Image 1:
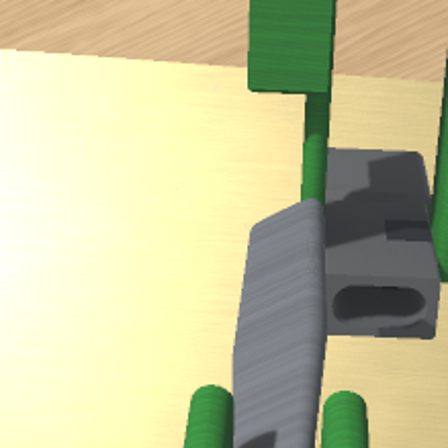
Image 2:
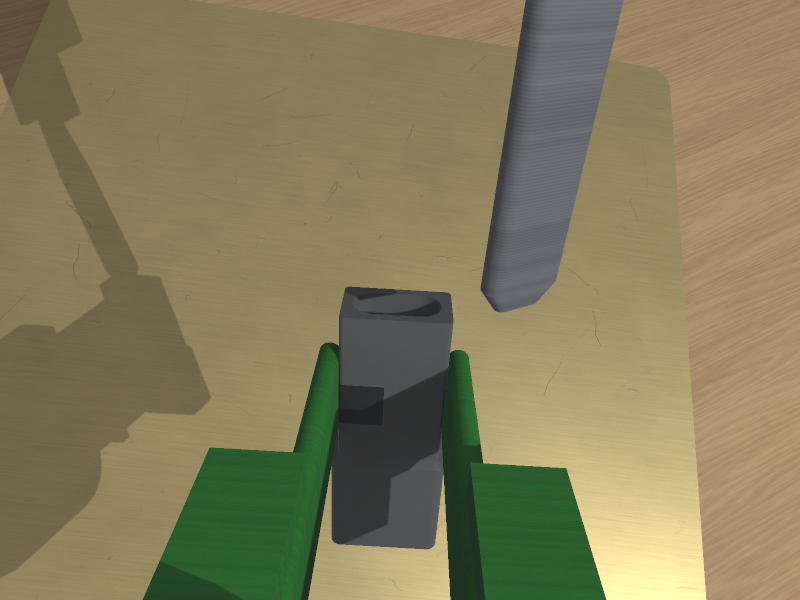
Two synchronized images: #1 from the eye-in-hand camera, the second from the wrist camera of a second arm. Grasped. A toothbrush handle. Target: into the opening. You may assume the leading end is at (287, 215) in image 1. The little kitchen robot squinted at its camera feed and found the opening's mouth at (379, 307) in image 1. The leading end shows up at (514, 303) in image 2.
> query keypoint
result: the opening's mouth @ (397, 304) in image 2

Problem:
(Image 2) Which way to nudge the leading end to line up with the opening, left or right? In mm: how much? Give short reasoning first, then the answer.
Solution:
Leading end at (514, 303), opening at (397, 304)
Gap along the axis ≈ 15.4 mm
Pushed straight in, it lands at (502, 381)
Its miss has a component of 111.4 px right
Scale that way ≈ 5.25 px/mm
Offset = 111.4 / 5.25 = 21.2 mm
Final answer: 21.2 mm left

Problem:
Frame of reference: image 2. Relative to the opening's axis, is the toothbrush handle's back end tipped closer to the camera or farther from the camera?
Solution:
Closer

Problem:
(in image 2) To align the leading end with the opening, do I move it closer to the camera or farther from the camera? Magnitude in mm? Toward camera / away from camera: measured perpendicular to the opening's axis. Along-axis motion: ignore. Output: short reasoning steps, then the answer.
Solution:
Image 2: leading end at (514, 303), opening at (397, 304)
Image 1: leading end at (287, 215), opening at (379, 307)
Let g be the gap along the axis, d the offset away from image 2's camera, and s the offset to the right in image 2
s ≈ 21.2 mm
In image 2 it looks 1.2 mm out along the axis: 0.88 g + 0.48 d - 0.04 s = 1.2
In image 1 it looks -17.6 mm out along the axis: 0.47 g + 0.85 d - 0.22 s = -17.6
Solving: g = 15.2 mm, d = -23.6 mm
Final answer: 23.6 mm farther

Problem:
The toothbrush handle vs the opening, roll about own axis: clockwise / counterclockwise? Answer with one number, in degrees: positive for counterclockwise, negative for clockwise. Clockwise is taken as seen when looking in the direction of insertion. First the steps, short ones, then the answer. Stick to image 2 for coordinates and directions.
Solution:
Across its leading end, its midline runs from (493, 309) to (535, 298)
Matched to the opening, that would run from (489, 302) to (540, 305)
So it's rolled about 29° counterclockwise
Final answer: 29
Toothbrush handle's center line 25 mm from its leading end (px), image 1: (284, 261)
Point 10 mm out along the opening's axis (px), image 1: (381, 332)
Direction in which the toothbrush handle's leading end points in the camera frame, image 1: [0.02, -0.36, 0.93]
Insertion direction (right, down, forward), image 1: [0.02, -0.48, 0.88]
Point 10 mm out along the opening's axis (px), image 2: (399, 260)
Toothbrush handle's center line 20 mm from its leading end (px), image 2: (537, 190)
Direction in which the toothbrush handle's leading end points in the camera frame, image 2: [-0.05, 0.81, 0.58]
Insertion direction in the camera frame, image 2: [-0.05, 0.88, 0.47]
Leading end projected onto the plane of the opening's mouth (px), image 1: (288, 181)

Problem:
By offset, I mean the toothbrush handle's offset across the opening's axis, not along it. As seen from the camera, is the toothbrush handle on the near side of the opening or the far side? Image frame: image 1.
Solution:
near

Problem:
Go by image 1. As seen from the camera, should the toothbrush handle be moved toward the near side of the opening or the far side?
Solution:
far
